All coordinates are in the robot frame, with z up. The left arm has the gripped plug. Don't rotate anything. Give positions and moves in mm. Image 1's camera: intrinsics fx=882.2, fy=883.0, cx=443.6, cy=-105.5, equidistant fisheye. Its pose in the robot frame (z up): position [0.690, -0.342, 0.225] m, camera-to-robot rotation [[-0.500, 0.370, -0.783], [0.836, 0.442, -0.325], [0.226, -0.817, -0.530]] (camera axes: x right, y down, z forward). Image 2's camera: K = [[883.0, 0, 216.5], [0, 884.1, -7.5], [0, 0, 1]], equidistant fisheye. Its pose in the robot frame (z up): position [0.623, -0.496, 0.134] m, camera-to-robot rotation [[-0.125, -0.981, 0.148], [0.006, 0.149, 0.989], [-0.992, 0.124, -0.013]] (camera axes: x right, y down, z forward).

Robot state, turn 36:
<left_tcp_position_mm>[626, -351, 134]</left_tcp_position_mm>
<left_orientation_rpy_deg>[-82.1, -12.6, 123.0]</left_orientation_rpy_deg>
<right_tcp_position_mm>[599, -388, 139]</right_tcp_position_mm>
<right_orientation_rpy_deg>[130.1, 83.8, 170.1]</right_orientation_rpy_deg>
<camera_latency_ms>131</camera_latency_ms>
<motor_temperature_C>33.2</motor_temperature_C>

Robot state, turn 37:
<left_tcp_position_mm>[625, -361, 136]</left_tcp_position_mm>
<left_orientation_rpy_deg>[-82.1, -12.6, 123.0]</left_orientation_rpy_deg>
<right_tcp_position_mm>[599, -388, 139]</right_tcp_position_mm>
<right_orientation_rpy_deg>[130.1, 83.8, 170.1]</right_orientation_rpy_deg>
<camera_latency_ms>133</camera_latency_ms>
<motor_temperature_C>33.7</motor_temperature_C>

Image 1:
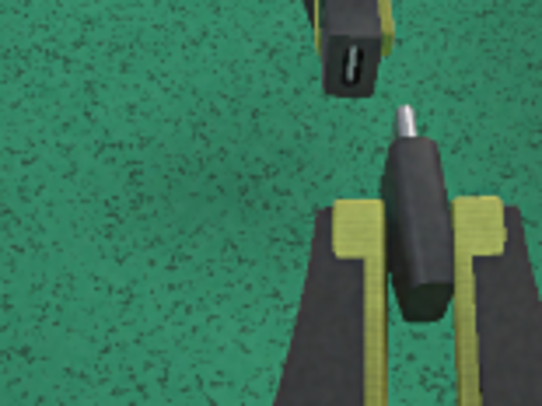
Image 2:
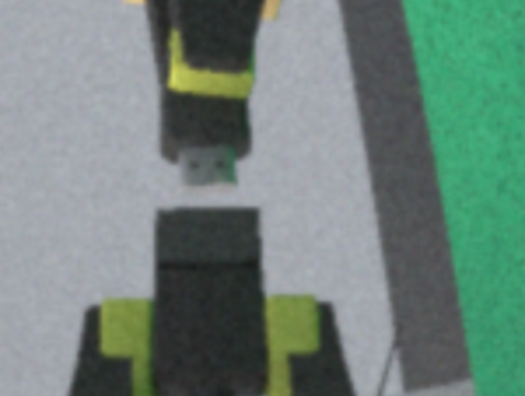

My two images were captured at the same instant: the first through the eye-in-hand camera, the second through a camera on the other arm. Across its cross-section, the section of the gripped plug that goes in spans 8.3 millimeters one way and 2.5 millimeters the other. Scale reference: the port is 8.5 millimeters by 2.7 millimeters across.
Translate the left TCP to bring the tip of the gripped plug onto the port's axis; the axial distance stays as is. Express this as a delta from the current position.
[4, -5, 0]
